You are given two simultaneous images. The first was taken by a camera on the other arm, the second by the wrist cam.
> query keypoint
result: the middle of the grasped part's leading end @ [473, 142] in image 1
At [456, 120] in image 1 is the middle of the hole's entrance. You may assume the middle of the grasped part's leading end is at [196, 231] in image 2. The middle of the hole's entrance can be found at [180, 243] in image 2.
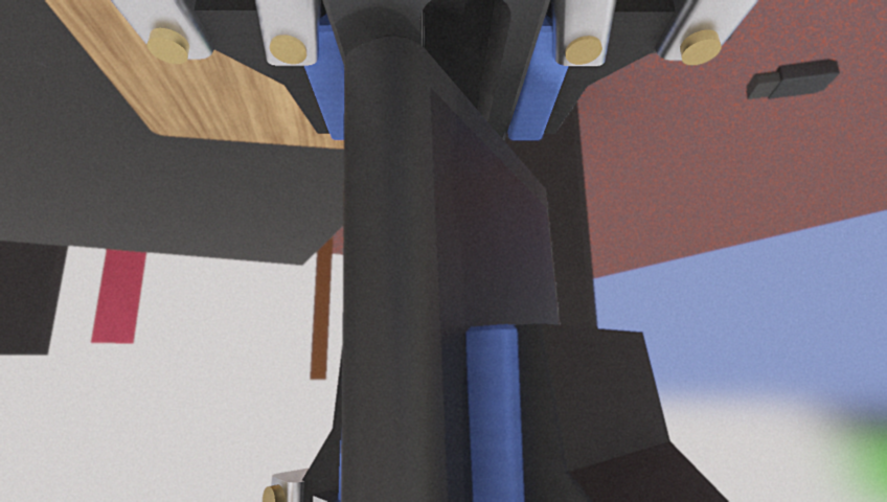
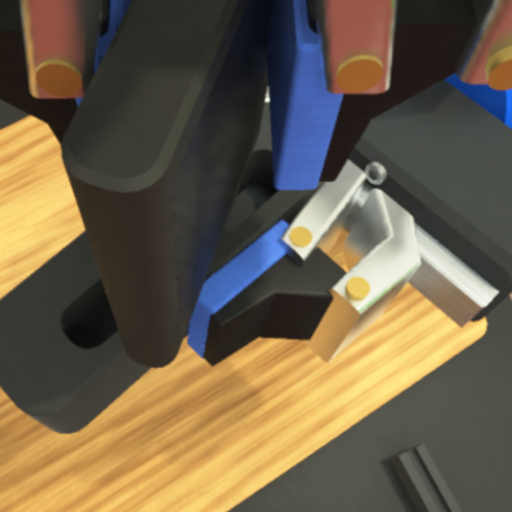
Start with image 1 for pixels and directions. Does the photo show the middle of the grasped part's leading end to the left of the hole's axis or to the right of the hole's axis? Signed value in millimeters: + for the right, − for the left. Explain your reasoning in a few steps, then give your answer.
Leading end at [473, 142], hole at [456, 120]
Gap along the axis ≈ 5.0 mm
Pushed straight in, it lands at [472, 112]
Its miss has a component of 15.6 px to the right
Scale that way ≈ 6.21 px/mm
Offset = 15.6 / 6.21 = 2.5 mm
Final answer: 2.5

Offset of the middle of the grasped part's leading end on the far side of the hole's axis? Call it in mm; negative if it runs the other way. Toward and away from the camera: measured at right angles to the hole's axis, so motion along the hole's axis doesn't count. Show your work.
Image 1: leading end at [473, 142], hole at [456, 120]
Image 2: leading end at [196, 231], hole at [180, 243]
Let g be the gap along the axis, d the offset away from image 1's camera, and s the offset to the right in image 1
s ≈ 2.5 mm
In image 1 it looks 3.3 mm out along the axis: 0.89 g + 0.46 d - 0.01 s = 3.3
In image 2 it looks 1.9 mm out along the axis: 0.46 g - 0.56 d - 0.69 s = 1.9
Solving: g = 5.0 mm, d = -2.4 mm
Final answer: -2.4

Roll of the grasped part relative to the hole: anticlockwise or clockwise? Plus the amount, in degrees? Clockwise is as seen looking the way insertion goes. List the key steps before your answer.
Across its leading end, its midline runs from [450, 148] to [497, 135]
Matched to the hole, that would run from [447, 142] to [498, 141]
So it's rolled about 28° anticlockwise
Final answer: 28° anticlockwise

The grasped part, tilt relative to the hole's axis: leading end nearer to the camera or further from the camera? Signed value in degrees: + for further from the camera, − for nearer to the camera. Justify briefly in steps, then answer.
If it were straight, the grasped part would be seen about 65° from end-on
It's seen about 63° from end-on
Its back end leans 65 - 63 = 2° nearer to the camera, so its leading end points further from the camera
Final answer: 2

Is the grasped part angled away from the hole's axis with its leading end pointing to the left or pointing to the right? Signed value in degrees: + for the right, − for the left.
-2

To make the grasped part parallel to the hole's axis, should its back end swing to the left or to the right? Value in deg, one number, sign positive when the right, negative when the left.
-2

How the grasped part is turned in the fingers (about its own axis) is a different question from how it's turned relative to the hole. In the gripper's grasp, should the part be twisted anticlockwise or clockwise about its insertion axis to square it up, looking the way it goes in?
Anticlockwise
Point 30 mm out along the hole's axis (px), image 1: [459, 303]
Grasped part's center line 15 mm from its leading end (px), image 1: [479, 234]
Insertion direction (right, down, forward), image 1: [-0.01, -0.98, 0.21]
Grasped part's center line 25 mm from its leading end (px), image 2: [199, 151]
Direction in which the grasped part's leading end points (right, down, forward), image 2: [-0.03, 0.34, 0.94]
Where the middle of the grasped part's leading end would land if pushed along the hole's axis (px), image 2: [197, 243]
